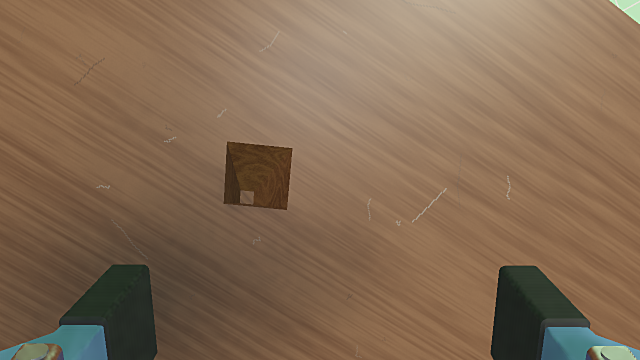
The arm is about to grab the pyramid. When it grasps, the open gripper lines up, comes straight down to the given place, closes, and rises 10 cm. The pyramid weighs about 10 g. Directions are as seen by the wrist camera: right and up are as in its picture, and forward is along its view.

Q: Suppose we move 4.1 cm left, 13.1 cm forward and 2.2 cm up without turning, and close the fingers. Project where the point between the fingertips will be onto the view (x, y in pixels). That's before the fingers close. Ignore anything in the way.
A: [239, 198]

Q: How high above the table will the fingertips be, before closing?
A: 1.5 cm

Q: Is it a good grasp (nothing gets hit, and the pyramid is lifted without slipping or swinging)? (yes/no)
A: yes

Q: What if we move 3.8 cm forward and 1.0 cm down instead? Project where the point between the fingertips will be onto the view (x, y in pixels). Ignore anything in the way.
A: [322, 310]

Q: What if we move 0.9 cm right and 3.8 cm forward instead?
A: [352, 278]

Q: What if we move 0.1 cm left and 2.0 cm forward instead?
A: [318, 292]
